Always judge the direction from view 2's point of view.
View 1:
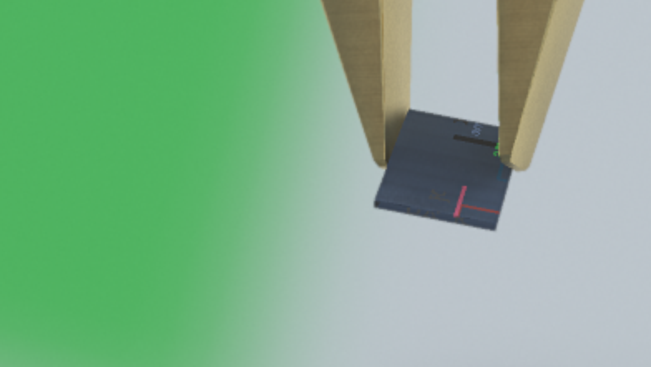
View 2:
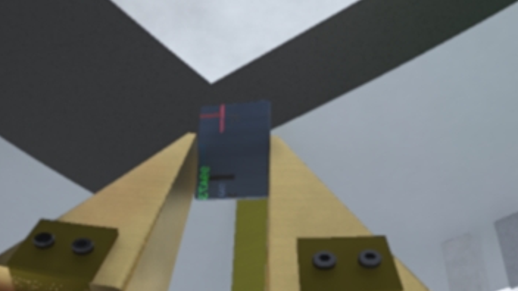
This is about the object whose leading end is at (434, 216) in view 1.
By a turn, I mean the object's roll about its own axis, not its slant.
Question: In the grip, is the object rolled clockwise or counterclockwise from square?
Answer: Counterclockwise

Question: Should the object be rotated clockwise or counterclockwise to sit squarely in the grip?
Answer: Clockwise
